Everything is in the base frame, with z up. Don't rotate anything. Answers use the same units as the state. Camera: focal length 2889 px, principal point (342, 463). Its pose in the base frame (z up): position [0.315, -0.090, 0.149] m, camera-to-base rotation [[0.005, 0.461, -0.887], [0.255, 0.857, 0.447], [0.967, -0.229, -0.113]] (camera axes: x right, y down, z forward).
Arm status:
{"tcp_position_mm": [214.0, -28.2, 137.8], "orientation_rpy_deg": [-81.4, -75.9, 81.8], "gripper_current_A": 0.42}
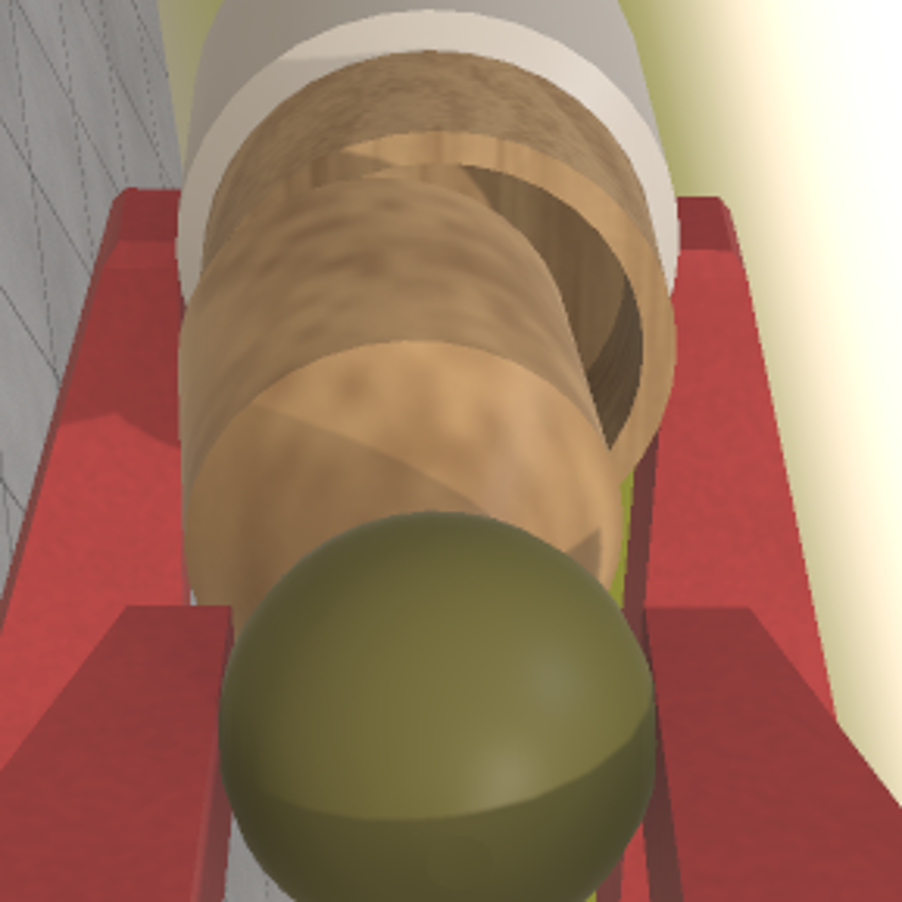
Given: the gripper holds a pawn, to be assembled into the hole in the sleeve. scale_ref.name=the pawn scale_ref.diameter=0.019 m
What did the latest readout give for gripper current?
0.42 A

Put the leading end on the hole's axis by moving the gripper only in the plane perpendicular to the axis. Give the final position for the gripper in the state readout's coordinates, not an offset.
[214.0, -25.3, 140.3]

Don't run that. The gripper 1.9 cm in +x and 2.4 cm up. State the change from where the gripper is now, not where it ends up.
[19.0, 0.0, 24.0]
